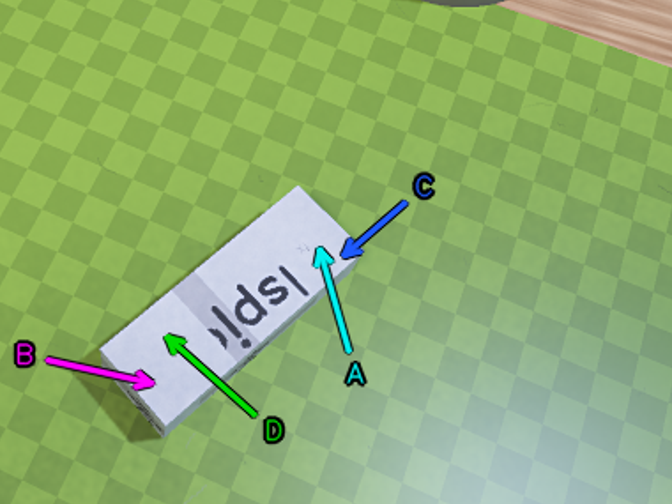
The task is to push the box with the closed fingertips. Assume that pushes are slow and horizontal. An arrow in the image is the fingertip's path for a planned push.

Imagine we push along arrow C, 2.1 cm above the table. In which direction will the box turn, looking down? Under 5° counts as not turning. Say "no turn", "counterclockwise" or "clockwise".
no turn
